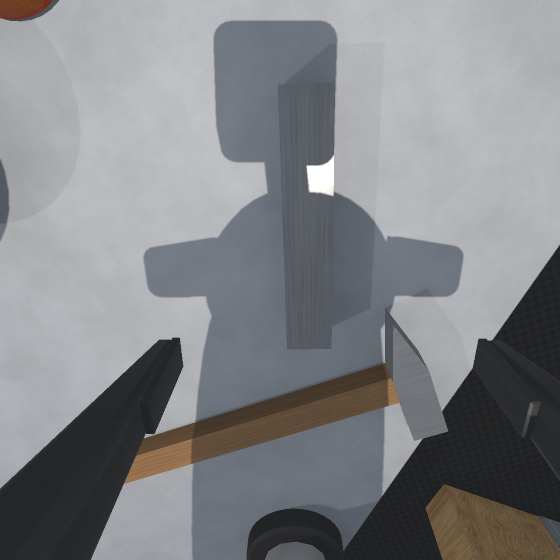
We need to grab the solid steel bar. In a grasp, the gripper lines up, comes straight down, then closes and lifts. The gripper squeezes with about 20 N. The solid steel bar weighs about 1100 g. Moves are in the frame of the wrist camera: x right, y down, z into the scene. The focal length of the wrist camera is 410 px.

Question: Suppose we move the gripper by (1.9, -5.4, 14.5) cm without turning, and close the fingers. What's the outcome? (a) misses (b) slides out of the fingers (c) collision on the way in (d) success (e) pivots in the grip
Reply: d

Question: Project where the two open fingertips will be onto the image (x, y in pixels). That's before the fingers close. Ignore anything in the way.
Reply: (265, 228) and (397, 227)

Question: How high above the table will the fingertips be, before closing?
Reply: 1.1 cm

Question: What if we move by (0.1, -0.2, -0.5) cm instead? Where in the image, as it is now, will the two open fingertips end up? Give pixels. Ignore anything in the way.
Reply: (181, 346) and (486, 347)

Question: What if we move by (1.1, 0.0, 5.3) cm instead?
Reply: (236, 329) and (439, 329)

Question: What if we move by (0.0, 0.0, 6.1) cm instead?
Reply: (215, 327) and (408, 327)

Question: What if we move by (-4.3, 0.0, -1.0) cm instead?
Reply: (14, 358) and (330, 359)

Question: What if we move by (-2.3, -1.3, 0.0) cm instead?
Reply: (102, 308) and (393, 308)
